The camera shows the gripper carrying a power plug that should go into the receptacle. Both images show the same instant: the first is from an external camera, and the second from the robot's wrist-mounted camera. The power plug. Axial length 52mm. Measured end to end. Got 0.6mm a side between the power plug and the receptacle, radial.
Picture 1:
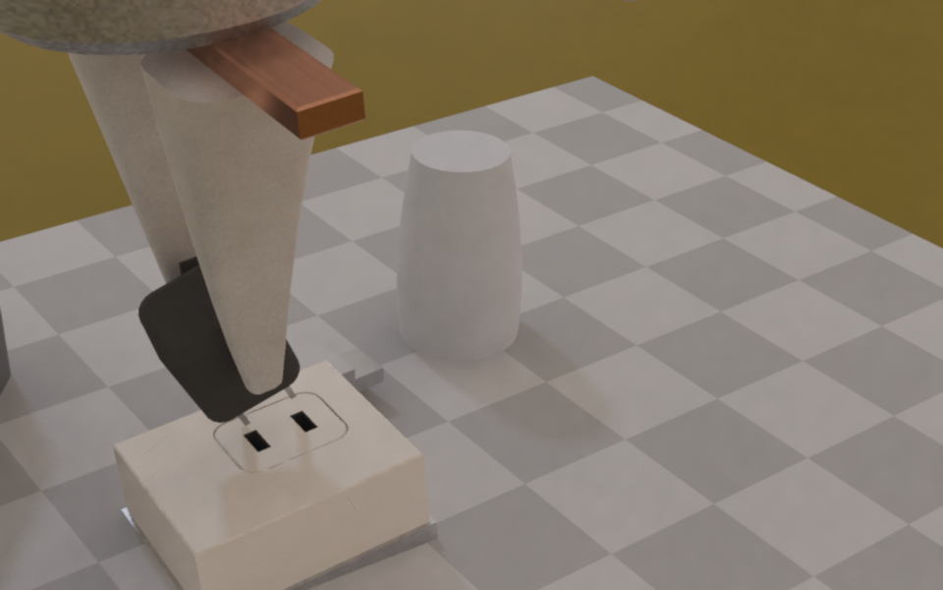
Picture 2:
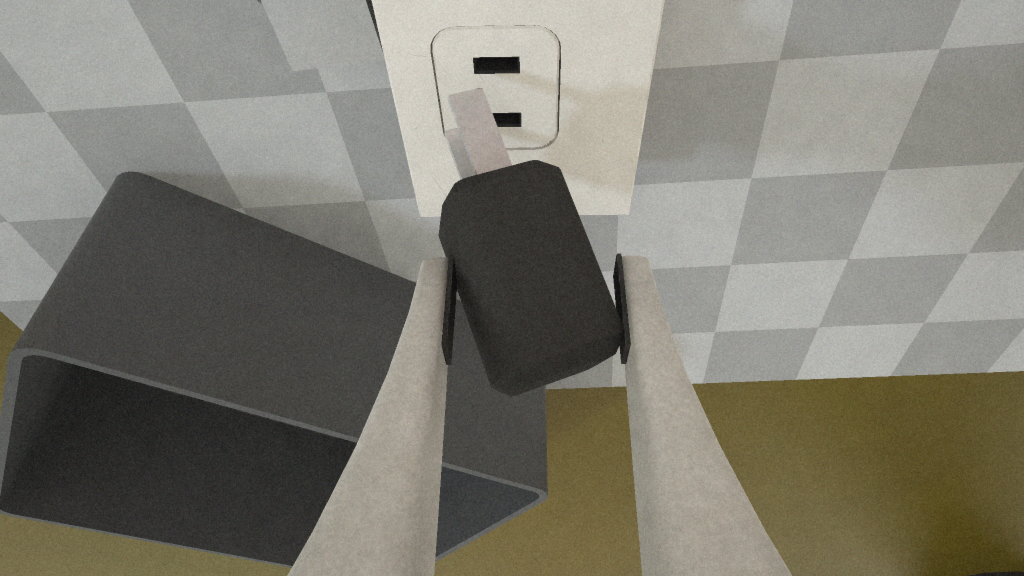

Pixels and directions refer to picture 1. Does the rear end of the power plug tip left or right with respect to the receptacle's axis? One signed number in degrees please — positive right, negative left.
-13
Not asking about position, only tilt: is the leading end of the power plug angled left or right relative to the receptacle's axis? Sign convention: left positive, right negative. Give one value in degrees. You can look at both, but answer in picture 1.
-13
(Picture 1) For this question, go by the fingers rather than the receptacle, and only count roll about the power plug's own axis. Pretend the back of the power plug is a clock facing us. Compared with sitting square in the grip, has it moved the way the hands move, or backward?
It has moved the way the hands move, 11°.
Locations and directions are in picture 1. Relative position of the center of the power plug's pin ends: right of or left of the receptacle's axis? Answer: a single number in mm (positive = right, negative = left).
-2.3
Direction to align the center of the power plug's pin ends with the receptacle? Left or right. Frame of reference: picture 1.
right
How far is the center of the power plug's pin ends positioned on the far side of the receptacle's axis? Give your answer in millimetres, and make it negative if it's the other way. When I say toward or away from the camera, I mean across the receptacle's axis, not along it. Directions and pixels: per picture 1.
6.2
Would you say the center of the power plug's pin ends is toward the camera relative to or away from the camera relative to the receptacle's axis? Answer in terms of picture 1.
away
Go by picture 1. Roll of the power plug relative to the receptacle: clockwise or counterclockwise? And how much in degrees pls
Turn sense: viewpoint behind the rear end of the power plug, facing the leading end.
clockwise, 7 deg
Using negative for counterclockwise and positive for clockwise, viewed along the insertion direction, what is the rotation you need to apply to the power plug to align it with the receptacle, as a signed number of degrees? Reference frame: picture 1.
-7°
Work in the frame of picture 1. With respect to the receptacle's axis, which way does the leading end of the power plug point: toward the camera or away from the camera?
away
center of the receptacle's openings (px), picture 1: [280, 431]
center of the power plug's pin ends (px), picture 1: [266, 401]
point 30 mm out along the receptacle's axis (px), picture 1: [264, 328]
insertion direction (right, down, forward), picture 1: [0.06, 0.84, 0.54]
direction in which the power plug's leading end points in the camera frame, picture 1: [0.18, 0.46, 0.87]
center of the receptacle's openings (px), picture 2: [498, 93]
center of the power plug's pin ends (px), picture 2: [461, 111]
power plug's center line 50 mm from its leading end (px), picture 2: [556, 366]
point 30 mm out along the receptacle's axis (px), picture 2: [493, 214]
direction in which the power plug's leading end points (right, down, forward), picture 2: [-0.34, -0.92, 0.21]
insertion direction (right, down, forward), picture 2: [0.00, -0.82, 0.58]
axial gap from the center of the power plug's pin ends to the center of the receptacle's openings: 4.8 mm
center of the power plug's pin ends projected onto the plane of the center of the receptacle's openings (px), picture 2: [463, 94]
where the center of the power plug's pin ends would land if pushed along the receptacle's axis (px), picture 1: [268, 417]
